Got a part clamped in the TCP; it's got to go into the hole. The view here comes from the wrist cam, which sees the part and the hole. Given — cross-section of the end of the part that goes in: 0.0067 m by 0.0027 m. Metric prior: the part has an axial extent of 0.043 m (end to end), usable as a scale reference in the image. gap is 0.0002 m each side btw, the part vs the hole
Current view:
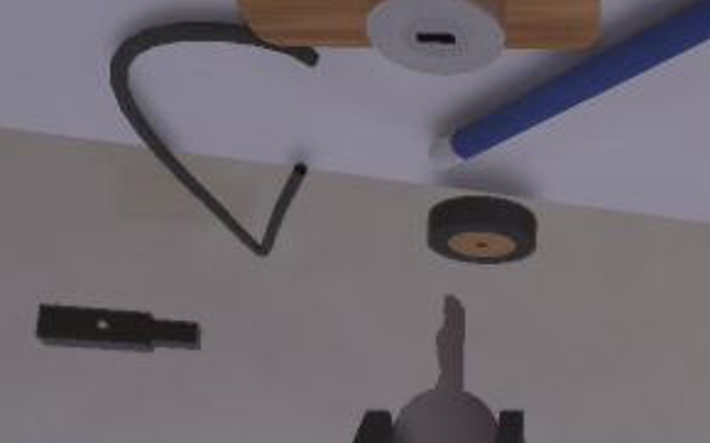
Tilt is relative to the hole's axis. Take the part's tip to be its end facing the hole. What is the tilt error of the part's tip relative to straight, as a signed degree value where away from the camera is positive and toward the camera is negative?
-13°

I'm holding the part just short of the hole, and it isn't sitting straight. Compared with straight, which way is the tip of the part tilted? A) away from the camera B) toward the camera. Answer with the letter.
B

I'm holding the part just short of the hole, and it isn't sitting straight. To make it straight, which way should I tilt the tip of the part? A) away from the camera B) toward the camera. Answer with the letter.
A

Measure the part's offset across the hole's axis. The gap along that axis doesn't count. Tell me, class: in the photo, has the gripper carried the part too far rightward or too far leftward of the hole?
It has carried it too far rightward.

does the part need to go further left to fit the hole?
yes

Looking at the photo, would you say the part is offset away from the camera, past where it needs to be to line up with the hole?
Yes

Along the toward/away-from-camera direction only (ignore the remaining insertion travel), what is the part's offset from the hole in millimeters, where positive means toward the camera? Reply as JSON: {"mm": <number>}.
{"mm": -33.6}

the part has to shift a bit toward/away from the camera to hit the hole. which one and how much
toward, 33.6 mm
